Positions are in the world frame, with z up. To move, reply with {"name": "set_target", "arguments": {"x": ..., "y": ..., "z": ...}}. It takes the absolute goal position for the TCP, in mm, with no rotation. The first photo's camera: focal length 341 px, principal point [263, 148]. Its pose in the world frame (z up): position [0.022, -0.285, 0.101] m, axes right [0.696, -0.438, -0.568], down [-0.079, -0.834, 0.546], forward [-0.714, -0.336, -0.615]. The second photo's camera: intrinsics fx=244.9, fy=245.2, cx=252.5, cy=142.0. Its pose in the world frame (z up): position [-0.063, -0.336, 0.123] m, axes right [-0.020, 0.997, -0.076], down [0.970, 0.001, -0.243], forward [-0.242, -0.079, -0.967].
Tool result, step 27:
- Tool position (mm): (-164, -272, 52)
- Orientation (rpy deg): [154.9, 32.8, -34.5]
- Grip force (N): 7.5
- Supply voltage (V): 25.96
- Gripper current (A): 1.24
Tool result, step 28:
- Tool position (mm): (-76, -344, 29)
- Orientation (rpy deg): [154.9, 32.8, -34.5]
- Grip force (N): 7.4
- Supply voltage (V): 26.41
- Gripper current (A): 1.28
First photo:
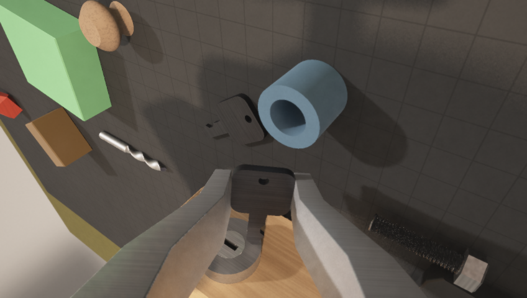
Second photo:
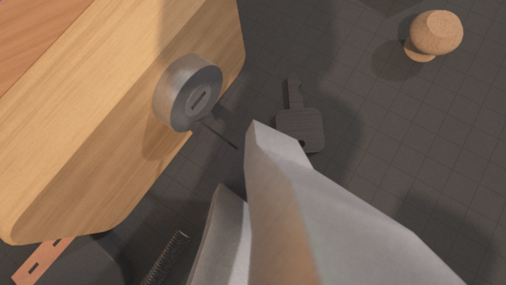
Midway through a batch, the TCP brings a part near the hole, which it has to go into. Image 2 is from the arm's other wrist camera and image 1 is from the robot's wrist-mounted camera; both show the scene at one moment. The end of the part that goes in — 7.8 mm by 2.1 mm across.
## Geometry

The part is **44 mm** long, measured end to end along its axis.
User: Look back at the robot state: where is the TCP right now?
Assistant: (-76, -344, 29)
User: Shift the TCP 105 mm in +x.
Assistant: {"name": "set_target", "arguments": {"x": 29, "y": -344, "z": 29}}
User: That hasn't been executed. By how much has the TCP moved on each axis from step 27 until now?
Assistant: (88, -72, -23)
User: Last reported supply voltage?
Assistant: 26.41 V
